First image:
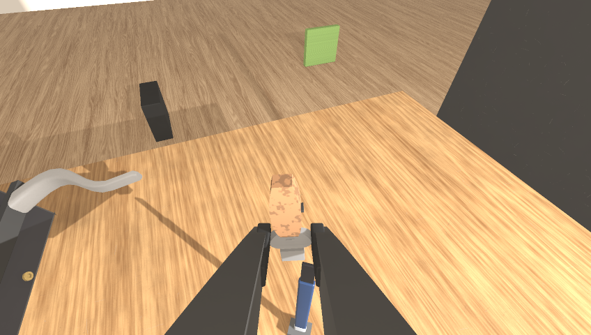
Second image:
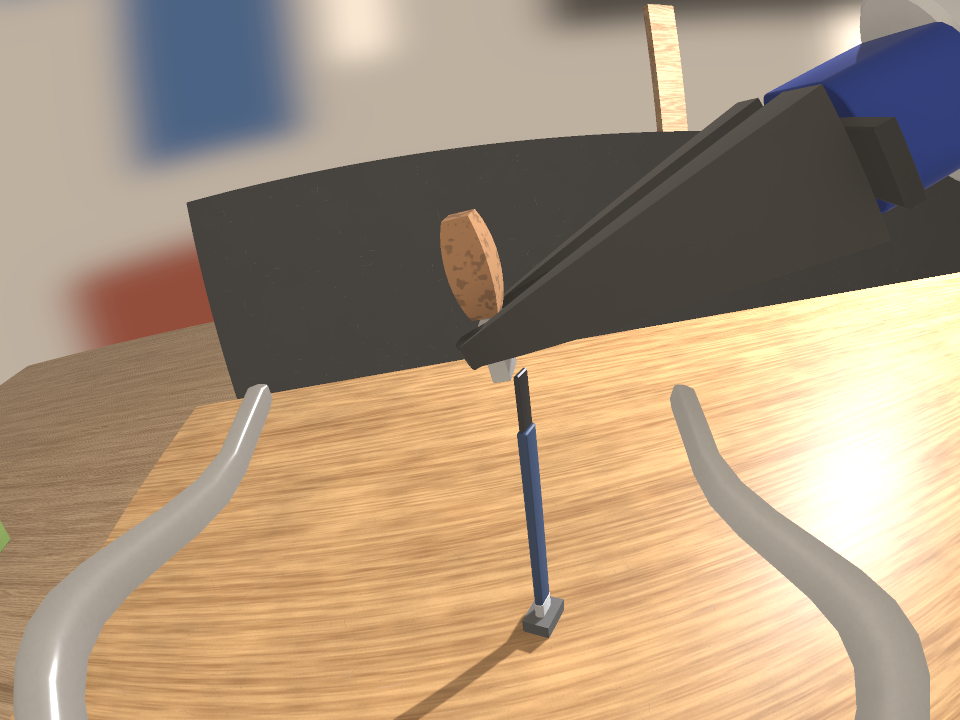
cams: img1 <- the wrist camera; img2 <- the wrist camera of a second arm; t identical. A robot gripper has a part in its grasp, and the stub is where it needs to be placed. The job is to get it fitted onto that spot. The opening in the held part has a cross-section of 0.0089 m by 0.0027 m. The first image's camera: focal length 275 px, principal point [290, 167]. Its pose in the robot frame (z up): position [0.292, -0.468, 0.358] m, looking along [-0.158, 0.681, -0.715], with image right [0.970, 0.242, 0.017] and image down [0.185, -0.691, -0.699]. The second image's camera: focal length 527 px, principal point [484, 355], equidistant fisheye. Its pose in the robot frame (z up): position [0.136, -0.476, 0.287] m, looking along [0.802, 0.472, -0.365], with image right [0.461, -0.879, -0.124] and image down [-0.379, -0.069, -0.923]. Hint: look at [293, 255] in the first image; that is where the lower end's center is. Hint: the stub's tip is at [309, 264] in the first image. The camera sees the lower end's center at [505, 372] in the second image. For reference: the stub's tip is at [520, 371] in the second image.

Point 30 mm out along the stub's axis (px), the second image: [511, 289]
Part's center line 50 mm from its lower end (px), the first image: [283, 189]
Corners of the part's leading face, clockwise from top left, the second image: [500, 364], [517, 362], [511, 381], [492, 383]
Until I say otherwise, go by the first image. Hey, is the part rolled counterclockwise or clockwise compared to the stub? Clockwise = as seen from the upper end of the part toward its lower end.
Counterclockwise
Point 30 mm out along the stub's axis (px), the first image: [313, 236]
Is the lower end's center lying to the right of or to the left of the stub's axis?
Left
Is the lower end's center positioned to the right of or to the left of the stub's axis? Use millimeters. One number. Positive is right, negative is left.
-9.2
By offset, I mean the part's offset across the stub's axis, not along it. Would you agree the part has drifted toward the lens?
No
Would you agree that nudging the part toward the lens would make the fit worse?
No
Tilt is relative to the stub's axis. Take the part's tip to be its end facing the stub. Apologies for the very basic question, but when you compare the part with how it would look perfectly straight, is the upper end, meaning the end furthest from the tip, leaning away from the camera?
Yes
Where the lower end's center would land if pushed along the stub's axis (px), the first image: [293, 259]
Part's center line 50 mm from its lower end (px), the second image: [462, 230]
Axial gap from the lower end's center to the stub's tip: 3.7 mm
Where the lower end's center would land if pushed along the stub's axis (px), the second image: [506, 382]
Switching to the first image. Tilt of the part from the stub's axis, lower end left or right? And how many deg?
Right, 7°
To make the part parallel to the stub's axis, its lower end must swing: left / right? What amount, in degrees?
Left, 7°
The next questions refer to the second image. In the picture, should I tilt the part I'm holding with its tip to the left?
Yes
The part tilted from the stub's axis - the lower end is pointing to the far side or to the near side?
Far side
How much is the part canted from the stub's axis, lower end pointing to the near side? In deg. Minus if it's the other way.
-5
